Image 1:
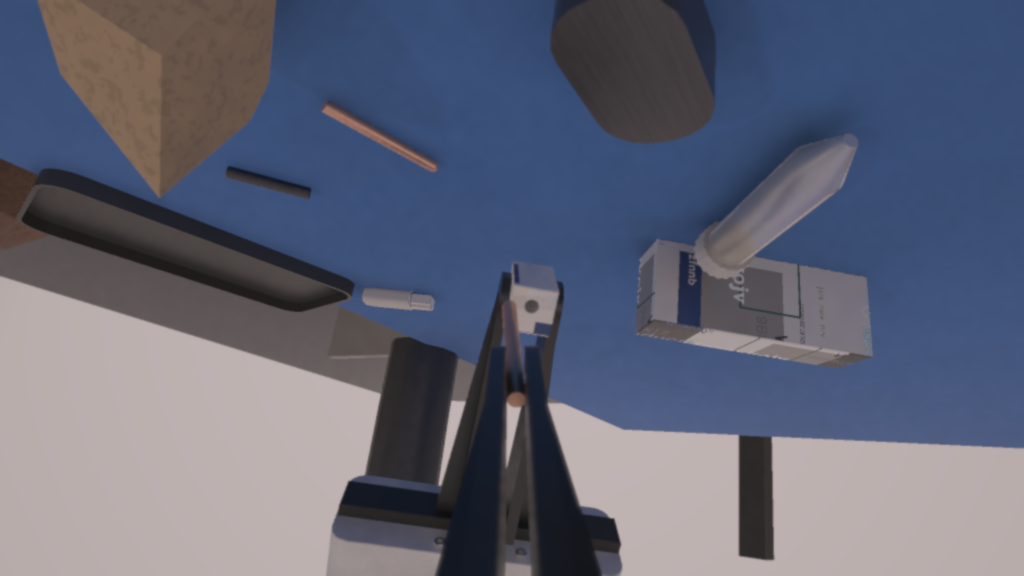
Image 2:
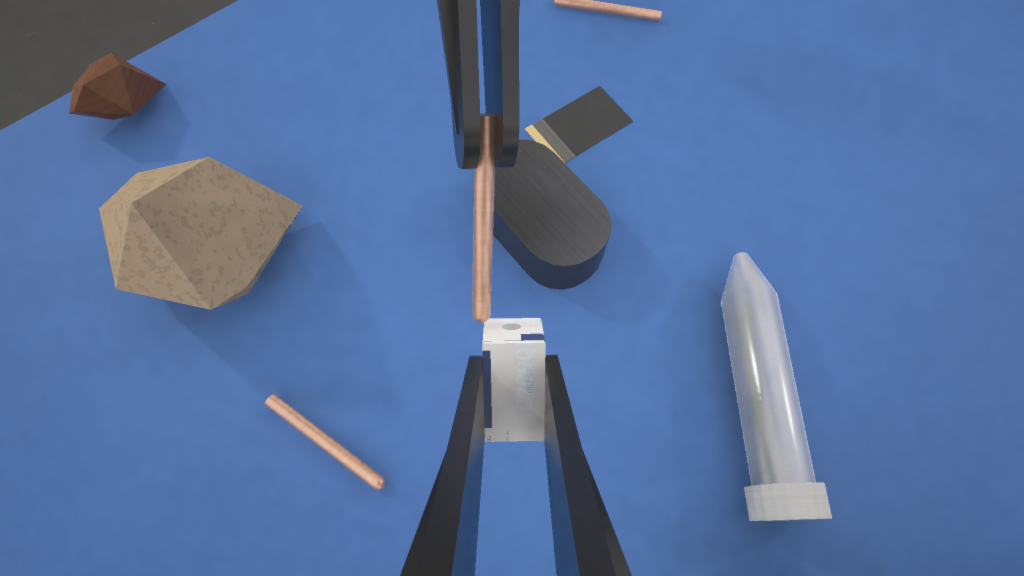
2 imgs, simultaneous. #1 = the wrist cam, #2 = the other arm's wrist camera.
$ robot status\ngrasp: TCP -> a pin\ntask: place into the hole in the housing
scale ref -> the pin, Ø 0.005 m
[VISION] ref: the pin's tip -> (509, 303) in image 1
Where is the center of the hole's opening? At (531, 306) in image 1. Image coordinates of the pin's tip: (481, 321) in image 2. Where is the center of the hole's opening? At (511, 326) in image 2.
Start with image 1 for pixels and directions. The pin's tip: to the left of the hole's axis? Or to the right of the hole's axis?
Left
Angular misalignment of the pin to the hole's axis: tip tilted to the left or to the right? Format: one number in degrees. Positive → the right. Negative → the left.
-1
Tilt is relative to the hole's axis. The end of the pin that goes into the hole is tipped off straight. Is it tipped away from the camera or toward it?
toward
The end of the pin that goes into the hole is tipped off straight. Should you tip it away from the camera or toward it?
away
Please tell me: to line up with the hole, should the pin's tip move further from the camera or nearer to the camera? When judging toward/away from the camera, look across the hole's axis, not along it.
Further
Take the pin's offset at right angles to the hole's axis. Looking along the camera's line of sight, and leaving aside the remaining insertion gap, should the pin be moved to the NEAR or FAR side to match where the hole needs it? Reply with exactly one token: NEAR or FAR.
FAR
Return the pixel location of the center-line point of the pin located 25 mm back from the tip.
(512, 342)
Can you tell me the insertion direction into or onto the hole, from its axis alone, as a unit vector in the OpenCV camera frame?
[-0.03, -0.34, 0.94]
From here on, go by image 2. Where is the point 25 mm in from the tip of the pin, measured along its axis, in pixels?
(483, 233)
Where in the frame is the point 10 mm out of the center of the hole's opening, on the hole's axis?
(510, 291)
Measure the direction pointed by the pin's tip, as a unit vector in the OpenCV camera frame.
[-0.05, 0.92, 0.40]
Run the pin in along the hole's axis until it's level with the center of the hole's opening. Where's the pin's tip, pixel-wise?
(481, 326)
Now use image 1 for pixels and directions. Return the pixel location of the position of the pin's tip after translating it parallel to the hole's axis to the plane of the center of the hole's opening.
(509, 302)
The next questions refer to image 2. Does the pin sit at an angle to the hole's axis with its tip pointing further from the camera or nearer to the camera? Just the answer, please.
Further
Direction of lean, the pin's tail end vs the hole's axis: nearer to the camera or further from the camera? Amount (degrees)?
Nearer, 7°
